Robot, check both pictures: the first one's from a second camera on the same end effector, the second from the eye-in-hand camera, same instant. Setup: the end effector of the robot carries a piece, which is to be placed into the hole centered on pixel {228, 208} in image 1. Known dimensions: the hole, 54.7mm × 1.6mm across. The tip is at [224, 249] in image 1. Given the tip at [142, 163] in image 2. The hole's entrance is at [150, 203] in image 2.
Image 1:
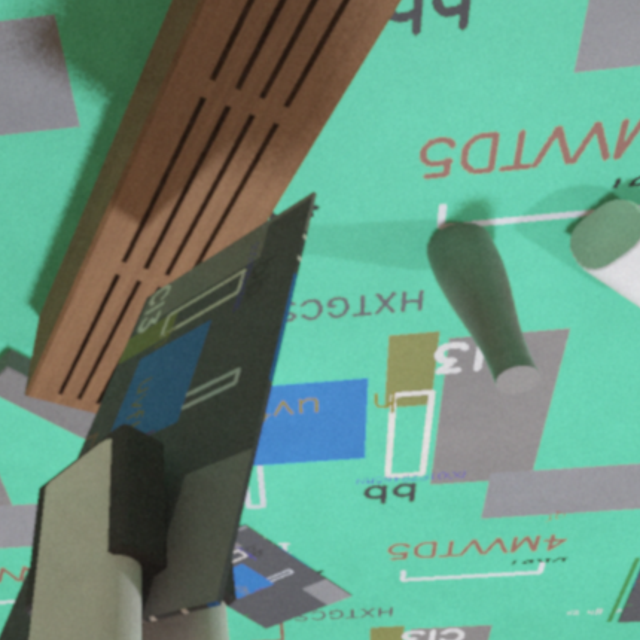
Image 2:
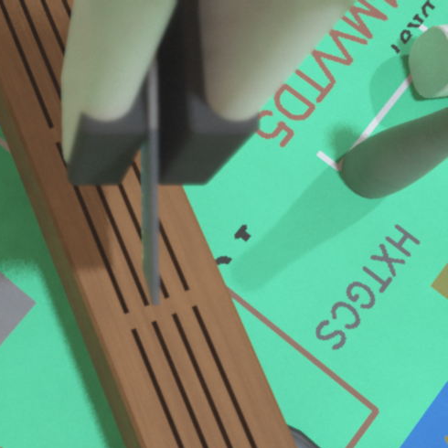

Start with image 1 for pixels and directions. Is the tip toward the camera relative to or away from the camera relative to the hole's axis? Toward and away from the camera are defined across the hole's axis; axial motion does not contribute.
toward

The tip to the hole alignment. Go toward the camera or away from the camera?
away

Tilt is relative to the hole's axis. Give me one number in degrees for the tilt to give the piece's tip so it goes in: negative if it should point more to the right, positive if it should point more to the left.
+16°

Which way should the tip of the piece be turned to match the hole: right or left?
Left

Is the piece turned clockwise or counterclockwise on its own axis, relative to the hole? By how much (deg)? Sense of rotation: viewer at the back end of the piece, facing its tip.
20° clockwise

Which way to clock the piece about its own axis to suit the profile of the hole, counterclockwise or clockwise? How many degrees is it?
20° counterclockwise

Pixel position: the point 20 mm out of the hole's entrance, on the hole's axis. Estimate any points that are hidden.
[233, 260]

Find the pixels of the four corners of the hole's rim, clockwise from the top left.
[272, 124], [278, 127], [191, 280], [186, 278]

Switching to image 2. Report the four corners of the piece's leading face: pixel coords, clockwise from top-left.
[138, 62], [142, 62], [145, 263], [142, 263]

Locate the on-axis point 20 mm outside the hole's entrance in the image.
[167, 184]

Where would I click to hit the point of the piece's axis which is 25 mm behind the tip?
[144, 150]

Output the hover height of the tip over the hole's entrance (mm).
26

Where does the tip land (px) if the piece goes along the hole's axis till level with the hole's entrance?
[124, 190]

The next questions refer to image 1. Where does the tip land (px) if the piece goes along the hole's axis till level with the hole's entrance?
[218, 183]

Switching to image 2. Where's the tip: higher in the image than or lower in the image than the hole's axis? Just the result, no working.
higher
